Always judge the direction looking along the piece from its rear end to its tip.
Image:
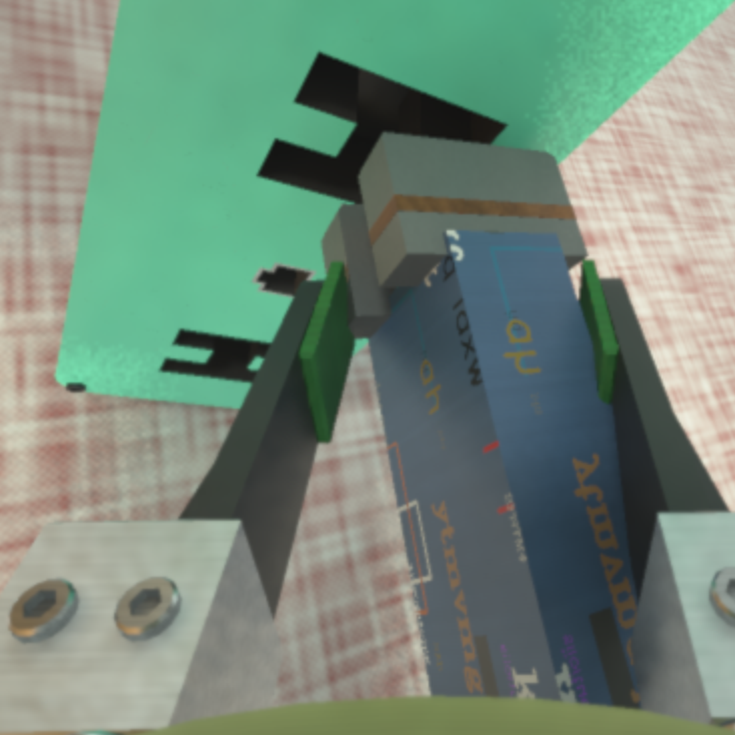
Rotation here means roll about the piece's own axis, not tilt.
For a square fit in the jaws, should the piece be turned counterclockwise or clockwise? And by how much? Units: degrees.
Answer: counterclockwise, 29 degrees
